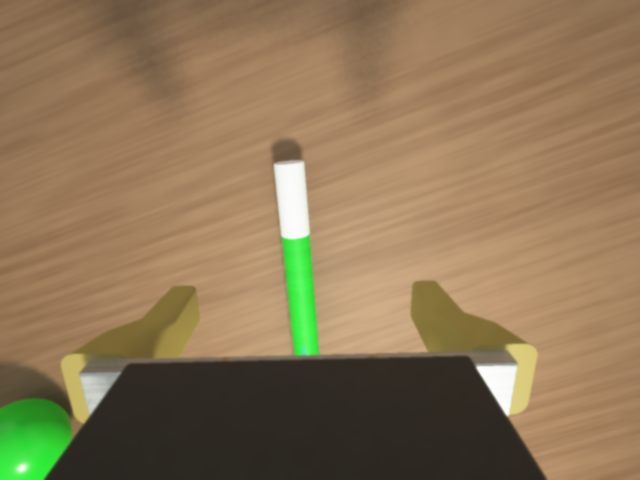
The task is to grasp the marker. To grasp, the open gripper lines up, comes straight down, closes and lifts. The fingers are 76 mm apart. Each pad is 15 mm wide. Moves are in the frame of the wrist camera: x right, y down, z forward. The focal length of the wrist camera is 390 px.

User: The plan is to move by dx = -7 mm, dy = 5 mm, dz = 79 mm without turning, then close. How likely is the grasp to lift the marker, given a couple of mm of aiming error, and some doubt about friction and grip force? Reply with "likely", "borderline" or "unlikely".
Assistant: unlikely

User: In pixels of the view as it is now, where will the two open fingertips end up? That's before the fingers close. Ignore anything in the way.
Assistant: (230, 289) and (366, 286)

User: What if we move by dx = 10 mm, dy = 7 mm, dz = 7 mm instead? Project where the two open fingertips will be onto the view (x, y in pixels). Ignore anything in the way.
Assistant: (231, 319) and (433, 315)

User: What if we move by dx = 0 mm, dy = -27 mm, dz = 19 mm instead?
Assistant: (212, 230) and (400, 226)

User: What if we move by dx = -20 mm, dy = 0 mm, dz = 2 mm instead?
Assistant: (143, 303) and (353, 299)
